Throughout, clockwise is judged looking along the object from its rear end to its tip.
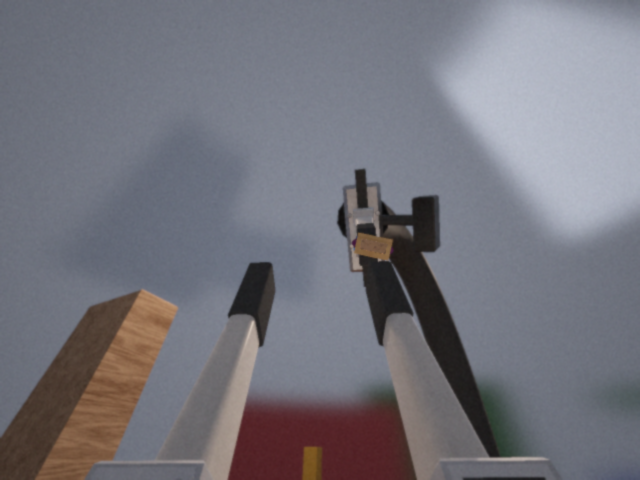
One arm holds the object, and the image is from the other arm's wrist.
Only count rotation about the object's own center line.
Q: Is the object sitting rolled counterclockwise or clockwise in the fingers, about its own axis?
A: counterclockwise
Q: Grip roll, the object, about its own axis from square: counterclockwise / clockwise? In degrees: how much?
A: 16° counterclockwise
